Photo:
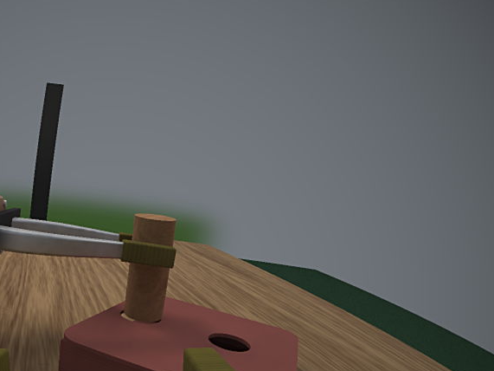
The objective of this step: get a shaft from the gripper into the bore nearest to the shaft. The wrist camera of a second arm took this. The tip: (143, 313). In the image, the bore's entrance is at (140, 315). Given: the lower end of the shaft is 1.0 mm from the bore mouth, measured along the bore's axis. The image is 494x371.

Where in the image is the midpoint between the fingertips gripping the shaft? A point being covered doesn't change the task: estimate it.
(167, 252)
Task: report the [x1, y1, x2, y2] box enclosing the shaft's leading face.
[123, 306, 162, 321]
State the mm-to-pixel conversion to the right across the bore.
1.5
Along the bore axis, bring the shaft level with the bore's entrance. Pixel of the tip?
(143, 315)
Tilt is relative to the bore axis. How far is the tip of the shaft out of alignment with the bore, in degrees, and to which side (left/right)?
2 degrees, right
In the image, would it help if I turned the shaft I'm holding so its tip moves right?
No
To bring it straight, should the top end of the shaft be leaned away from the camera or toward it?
Lean it 3 degrees away from the camera.
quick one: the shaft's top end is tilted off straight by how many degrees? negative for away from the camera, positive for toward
+3°
